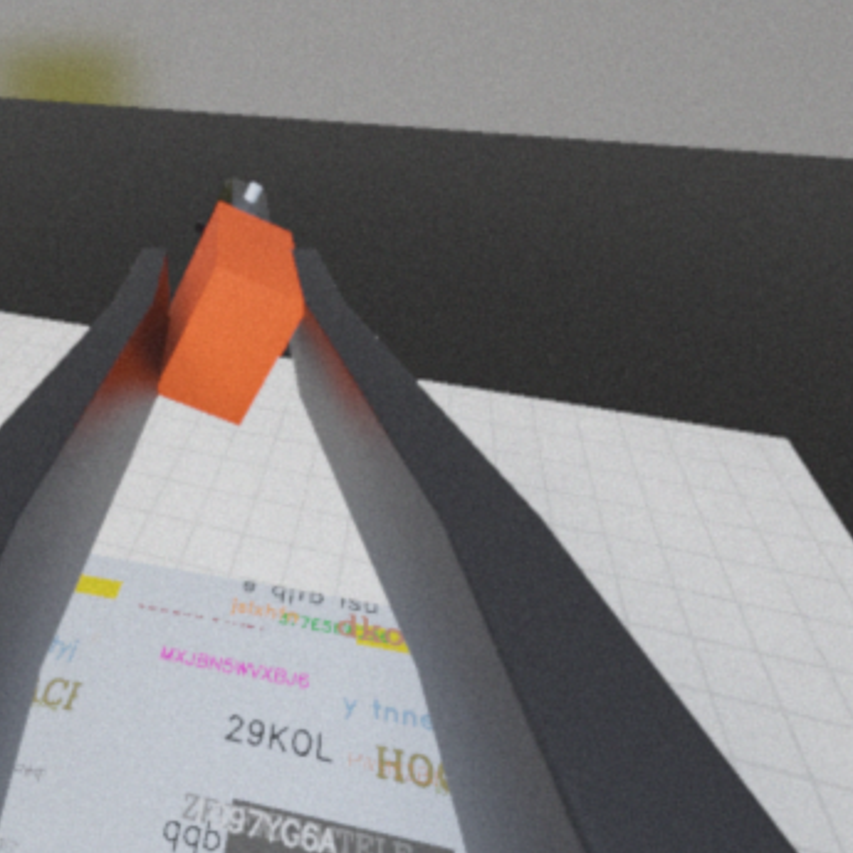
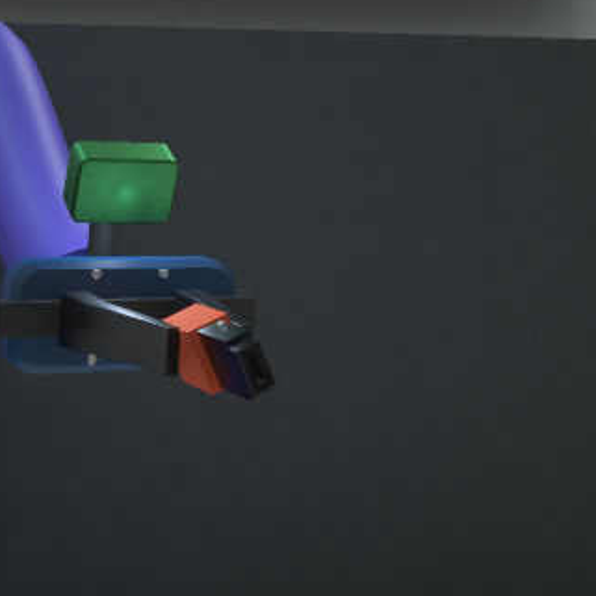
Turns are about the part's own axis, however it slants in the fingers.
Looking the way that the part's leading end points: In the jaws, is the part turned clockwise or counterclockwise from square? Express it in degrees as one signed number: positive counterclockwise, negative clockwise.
-25
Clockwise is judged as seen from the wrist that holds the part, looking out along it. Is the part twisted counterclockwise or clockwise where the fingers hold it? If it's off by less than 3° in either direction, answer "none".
clockwise
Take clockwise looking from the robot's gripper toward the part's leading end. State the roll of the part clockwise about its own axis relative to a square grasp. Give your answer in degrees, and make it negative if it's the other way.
25
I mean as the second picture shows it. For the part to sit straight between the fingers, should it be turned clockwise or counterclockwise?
clockwise
